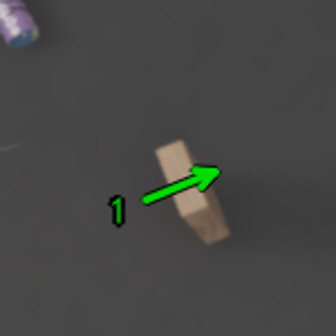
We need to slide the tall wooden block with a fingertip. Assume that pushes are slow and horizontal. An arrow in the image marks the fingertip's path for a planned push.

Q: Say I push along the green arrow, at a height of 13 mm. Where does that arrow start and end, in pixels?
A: From (145, 199) to (214, 171)

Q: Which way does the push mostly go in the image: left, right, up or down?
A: right

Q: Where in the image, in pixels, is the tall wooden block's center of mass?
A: (195, 194)

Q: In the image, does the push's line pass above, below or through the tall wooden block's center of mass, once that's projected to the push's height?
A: Above it

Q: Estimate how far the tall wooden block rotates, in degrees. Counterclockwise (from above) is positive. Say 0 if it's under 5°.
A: -63
